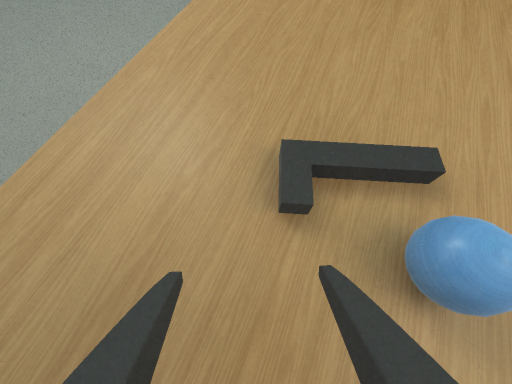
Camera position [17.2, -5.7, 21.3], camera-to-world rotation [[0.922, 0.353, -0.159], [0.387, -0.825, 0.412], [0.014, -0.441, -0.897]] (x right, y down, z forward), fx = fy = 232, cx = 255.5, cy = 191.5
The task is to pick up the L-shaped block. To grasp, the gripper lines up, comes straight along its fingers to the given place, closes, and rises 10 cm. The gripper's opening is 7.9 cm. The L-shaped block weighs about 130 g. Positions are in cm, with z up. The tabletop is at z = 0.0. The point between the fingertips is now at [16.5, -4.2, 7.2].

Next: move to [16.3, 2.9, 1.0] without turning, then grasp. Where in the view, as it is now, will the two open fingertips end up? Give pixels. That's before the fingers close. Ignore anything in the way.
[237, 209] and [320, 206]

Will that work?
No

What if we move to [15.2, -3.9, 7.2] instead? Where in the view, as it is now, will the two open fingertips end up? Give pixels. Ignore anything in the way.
[165, 262] and [299, 256]

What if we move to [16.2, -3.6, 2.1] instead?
[200, 274] and [301, 270]

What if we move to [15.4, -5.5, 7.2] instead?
[152, 290] and [293, 284]

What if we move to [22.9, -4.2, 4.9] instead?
[282, 322] and [407, 316]

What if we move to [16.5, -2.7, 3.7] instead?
[206, 261] and [312, 257]

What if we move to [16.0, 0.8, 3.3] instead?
[221, 219] and [317, 216]

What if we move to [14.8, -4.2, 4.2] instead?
[172, 271] and [284, 266]

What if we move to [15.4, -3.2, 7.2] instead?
[174, 252] and [306, 247]
